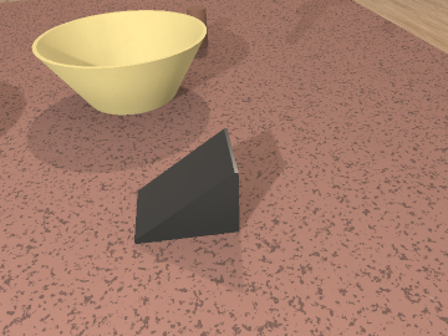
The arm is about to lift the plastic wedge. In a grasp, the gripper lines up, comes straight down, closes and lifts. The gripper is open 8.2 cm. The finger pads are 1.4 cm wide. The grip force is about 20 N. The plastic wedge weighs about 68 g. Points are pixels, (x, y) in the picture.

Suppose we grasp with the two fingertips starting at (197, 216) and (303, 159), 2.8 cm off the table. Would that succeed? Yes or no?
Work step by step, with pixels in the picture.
Way in: clear.
The fingers overlap it by 1.7 cm from their tips.
They meet a corner or a slope.
That's too steep for friction to hold.
Answer: No
